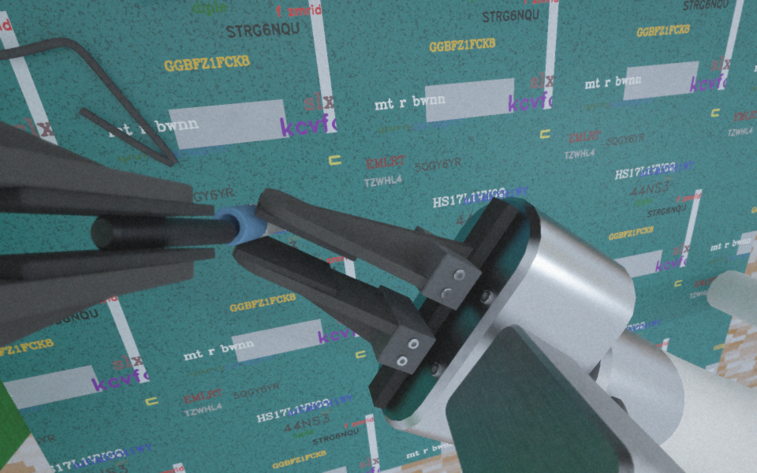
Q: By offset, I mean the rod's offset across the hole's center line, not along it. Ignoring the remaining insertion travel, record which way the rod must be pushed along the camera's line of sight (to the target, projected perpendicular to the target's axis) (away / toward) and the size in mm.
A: Away, 1.8 mm
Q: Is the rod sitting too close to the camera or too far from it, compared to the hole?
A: Too close
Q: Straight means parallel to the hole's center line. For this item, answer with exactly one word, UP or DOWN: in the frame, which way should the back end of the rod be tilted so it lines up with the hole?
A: DOWN
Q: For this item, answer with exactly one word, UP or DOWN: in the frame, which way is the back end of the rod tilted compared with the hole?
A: UP
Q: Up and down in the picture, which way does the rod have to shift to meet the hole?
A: Up
